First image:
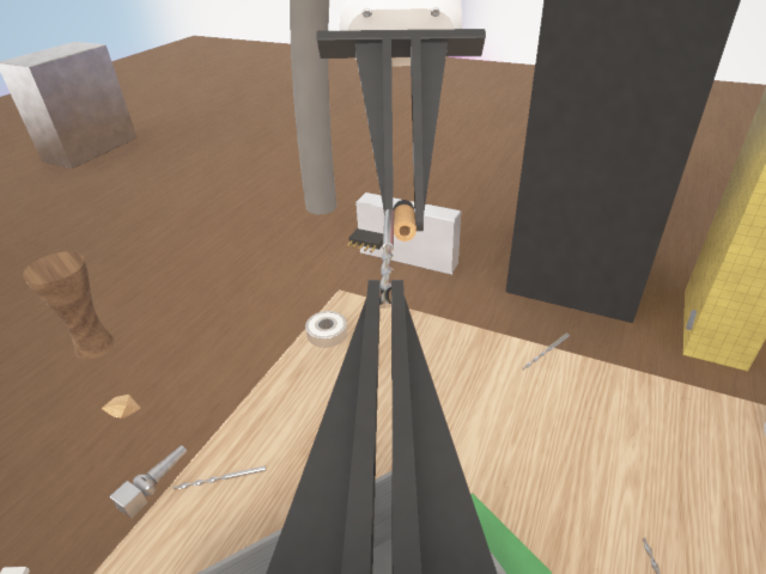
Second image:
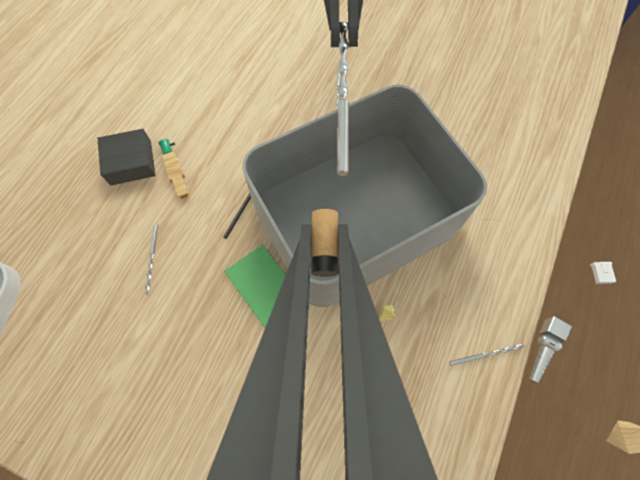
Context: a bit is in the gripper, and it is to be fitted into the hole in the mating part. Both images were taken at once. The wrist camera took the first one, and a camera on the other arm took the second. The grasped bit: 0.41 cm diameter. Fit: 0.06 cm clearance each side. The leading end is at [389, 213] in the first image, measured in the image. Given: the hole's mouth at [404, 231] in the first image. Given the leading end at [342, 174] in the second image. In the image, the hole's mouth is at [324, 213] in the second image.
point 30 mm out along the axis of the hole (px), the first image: [406, 265]
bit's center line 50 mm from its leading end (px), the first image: [386, 275]
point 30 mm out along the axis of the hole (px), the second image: [325, 144]
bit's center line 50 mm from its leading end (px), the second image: [343, 59]
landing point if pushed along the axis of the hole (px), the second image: [343, 200]
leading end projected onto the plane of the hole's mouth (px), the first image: [389, 203]
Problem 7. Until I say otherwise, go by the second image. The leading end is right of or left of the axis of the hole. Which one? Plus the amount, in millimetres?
right, 6.8 mm
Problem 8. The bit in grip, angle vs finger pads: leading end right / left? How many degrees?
left, 1 deg
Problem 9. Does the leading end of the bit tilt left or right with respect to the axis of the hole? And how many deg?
left, 1 deg
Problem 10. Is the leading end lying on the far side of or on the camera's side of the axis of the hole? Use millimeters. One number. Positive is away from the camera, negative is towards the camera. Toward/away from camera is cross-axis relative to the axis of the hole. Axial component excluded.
-13.7
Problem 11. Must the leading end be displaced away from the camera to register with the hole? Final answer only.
yes
